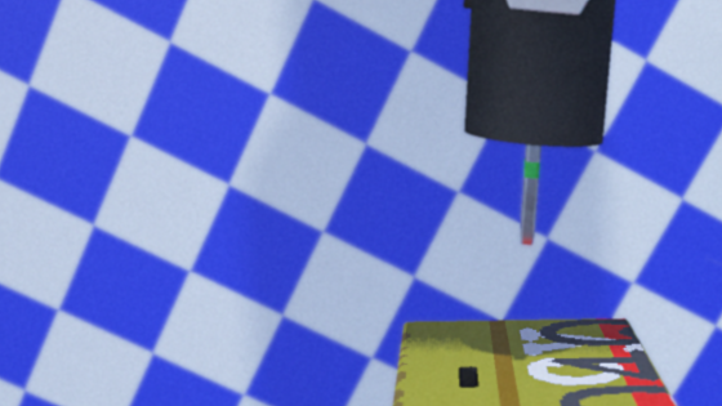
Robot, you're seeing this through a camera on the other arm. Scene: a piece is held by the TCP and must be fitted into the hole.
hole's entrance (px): [468, 376]
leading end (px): [526, 239]
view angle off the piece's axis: 78°
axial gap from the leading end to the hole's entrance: 10 mm
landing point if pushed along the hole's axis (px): [526, 374]

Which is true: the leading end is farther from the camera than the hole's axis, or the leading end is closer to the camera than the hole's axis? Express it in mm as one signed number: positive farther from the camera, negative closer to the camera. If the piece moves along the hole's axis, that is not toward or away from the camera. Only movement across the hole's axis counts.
0

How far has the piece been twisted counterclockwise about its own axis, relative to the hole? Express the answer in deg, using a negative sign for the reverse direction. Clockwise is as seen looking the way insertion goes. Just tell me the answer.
-3

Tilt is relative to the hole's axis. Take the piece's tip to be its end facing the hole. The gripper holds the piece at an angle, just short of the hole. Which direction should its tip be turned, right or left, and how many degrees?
Right, 4 degrees

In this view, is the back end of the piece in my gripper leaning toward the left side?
No
